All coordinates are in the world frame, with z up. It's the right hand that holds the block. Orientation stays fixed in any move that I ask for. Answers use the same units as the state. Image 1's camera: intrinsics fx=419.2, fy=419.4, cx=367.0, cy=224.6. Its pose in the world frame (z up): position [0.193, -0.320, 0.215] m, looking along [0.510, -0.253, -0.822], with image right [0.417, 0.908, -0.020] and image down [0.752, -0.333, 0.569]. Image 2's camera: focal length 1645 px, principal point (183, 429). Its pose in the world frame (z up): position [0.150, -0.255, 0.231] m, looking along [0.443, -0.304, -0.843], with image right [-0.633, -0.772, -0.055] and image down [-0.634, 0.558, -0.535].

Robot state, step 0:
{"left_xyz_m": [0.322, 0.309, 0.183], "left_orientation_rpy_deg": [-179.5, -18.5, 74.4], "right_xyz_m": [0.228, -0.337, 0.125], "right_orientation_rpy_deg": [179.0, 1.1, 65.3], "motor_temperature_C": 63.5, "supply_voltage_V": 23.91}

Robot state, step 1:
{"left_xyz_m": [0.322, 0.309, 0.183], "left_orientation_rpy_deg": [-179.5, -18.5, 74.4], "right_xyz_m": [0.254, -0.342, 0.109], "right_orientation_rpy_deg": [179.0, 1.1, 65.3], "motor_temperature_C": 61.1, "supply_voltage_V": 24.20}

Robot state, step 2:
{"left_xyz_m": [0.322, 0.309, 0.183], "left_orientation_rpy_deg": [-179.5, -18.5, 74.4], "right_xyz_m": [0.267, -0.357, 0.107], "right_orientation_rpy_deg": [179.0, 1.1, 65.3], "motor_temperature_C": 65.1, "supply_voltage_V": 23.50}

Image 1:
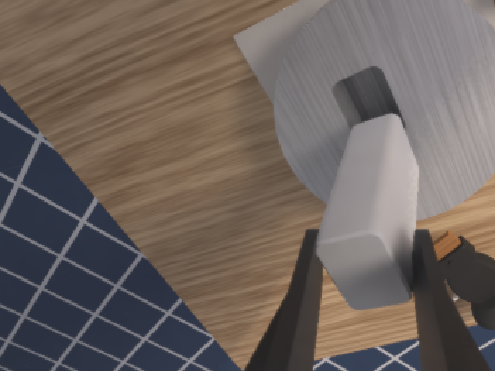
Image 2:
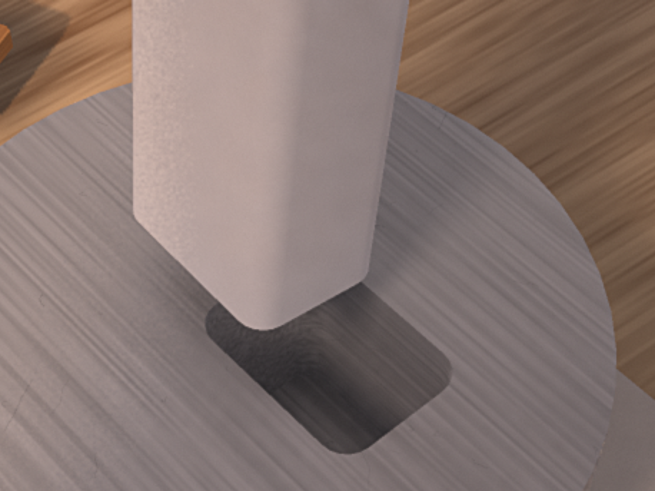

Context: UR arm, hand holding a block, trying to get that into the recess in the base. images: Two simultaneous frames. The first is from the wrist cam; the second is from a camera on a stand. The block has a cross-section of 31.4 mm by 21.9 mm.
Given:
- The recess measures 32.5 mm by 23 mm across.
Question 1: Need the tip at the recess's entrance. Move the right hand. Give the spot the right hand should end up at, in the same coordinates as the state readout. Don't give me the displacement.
[0.250, -0.357, 0.099]
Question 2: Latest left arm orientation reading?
[-179.5, -18.5, 74.4]
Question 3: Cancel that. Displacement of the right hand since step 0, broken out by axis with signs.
[0.039, -0.020, -0.018]
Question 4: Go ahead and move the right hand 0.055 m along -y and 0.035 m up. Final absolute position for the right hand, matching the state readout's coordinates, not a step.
[0.267, -0.412, 0.142]
